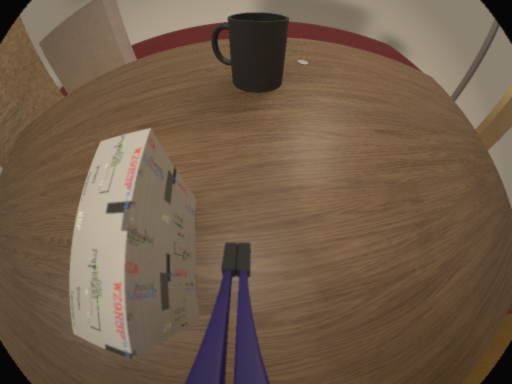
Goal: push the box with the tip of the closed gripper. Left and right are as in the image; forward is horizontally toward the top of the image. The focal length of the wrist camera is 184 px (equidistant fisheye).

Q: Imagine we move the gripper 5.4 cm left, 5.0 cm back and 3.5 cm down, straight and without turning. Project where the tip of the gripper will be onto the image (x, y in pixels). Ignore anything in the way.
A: (176, 306)

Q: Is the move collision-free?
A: No

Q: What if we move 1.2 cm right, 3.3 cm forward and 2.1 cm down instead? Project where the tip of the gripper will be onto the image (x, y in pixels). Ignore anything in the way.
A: (256, 209)

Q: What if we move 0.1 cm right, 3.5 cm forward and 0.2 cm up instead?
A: (241, 195)

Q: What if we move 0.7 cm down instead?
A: (239, 248)

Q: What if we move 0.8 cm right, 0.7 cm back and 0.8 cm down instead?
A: (251, 259)

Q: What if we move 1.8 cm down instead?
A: (240, 250)

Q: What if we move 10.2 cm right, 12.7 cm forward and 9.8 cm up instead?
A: (377, 31)

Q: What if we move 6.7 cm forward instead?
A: (241, 158)
